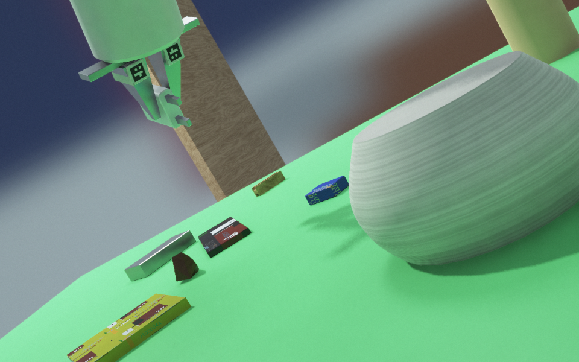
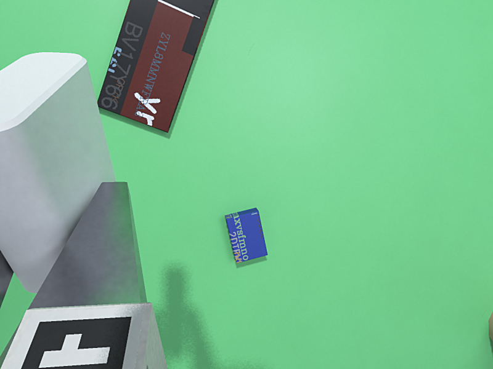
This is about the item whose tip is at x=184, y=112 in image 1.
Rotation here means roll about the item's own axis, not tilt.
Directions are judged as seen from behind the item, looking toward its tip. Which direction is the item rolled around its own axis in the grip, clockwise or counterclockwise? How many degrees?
Clockwise, 5°

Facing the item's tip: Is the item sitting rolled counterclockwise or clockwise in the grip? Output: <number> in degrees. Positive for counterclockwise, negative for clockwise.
5
